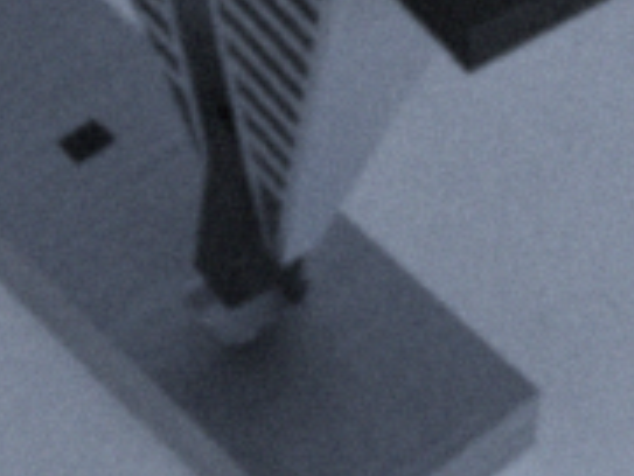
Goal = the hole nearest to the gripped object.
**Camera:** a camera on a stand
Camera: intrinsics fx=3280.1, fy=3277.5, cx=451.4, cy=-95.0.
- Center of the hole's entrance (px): (246, 291)
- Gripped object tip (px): (247, 267)
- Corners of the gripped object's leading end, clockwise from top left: (190, 262), (267, 223), (305, 272), (227, 313)
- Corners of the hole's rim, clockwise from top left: (180, 295), (260, 239), (312, 288), (232, 344)
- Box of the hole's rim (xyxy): [180, 239, 312, 344]
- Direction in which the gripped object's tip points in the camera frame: [-0.13, 0.62, 0.77]
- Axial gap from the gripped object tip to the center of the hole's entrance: 5 mm
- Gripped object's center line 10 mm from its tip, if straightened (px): (247, 219)
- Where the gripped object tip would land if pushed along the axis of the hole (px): (248, 292)
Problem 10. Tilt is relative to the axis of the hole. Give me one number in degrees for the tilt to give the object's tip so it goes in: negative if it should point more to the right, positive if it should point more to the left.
-5.3°
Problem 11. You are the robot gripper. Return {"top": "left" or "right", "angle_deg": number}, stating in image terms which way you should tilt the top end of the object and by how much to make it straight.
{"top": "left", "angle_deg": 5.3}
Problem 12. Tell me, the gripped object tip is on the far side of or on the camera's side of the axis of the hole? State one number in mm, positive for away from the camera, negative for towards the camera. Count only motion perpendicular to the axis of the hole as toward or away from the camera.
0
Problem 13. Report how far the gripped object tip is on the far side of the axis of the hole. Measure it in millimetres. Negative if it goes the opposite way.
0
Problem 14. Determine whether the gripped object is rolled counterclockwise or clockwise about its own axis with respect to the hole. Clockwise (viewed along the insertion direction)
Clockwise
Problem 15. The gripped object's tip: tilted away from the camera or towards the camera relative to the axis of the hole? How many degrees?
4.7° away
